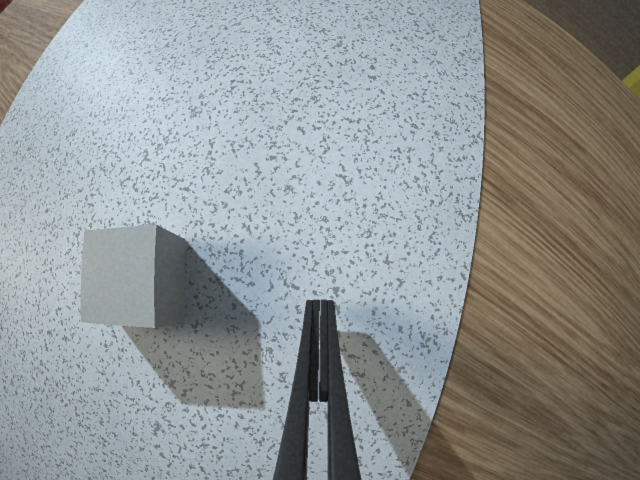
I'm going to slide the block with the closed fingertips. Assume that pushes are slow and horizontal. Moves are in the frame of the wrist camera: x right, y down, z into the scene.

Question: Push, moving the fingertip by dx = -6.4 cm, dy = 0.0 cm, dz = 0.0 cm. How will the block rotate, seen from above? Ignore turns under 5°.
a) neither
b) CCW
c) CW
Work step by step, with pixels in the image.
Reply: The push goes from (320, 305) to (153, 299).
In the image, it goes mostly left.
The center of mass is at (133, 278). Projected to the push's height, it's at (138, 279).
The push's line passes below the center of mass.
Pushing left, below the center of mass, turns it clockwise.
Answer: c

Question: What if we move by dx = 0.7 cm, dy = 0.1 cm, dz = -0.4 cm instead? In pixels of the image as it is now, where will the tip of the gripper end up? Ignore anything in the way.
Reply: (340, 309)

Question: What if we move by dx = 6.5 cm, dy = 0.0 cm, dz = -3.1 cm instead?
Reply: (537, 315)
